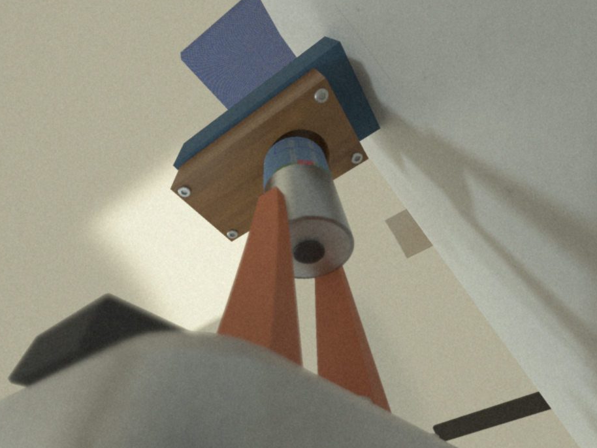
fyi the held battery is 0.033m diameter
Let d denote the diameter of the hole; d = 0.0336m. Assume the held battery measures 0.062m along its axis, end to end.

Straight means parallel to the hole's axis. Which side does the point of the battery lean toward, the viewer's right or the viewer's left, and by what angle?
The viewer's right, 3.8°
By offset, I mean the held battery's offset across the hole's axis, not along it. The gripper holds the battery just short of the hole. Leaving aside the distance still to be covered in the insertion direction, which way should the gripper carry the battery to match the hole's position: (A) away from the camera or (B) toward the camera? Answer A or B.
B
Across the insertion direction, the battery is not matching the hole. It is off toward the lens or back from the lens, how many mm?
Back from the lens, 1.1 mm.
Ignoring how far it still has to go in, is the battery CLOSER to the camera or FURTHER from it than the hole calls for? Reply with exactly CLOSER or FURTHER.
FURTHER
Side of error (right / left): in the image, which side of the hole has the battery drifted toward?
Left
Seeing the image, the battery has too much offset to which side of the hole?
The left
